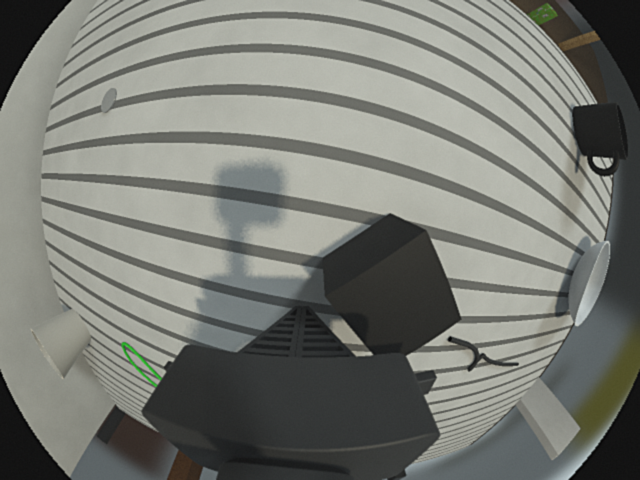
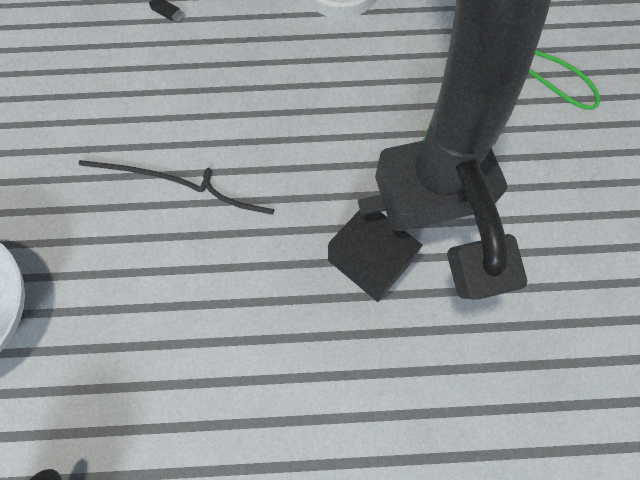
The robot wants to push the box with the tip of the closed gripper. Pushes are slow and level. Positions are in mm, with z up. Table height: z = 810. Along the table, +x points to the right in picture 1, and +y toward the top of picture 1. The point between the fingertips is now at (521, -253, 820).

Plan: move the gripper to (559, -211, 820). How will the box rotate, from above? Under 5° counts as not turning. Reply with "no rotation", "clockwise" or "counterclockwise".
clockwise

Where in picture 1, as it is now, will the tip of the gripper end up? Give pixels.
(362, 252)

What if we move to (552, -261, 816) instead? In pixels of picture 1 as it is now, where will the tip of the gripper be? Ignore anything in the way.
(346, 317)

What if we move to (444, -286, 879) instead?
(180, 391)
